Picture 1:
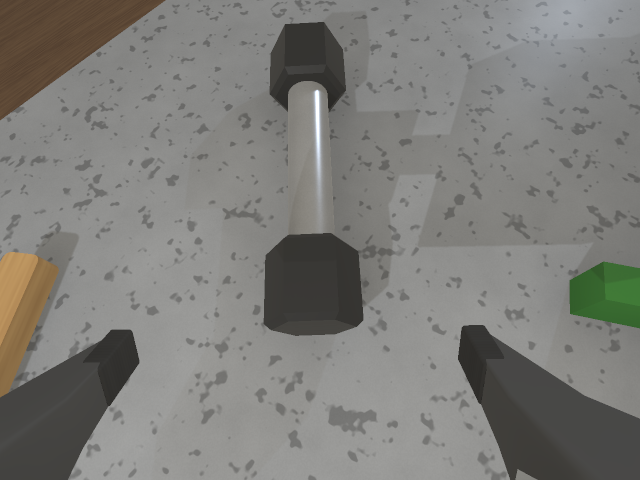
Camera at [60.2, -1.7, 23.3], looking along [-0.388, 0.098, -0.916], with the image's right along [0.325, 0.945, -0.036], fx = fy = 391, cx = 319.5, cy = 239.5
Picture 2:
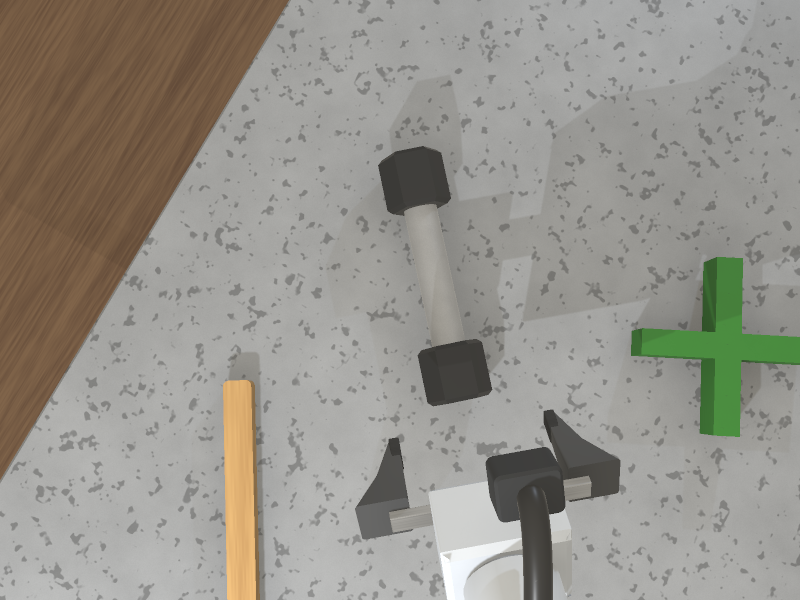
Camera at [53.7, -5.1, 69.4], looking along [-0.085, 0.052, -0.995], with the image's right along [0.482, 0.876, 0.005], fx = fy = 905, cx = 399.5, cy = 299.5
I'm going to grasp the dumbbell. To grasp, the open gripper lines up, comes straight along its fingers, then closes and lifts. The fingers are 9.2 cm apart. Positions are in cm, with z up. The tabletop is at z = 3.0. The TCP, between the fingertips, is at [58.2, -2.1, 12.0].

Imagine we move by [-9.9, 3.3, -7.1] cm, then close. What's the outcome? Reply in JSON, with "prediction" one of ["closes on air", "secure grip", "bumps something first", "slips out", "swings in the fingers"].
{"prediction": "secure grip"}

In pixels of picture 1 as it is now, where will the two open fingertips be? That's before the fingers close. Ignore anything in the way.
[229, 174] and [394, 170]
